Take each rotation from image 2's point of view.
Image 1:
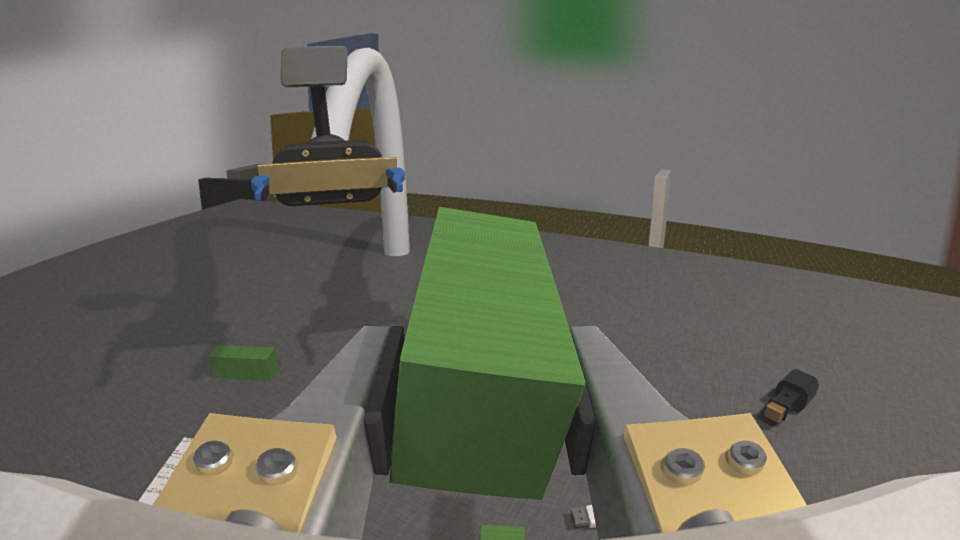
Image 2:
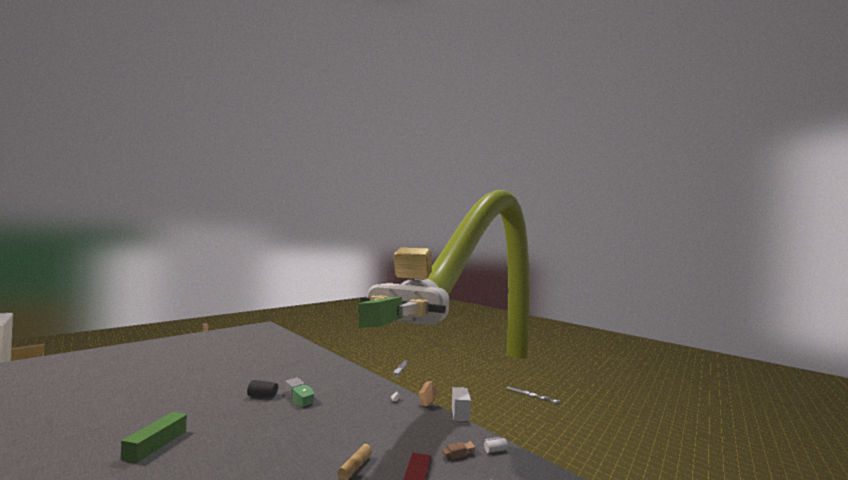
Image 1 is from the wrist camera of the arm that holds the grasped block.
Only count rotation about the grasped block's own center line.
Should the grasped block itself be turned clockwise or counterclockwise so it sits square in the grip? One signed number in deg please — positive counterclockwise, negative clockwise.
-9.6
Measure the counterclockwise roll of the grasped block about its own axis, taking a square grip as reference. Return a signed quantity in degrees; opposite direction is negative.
+9.6
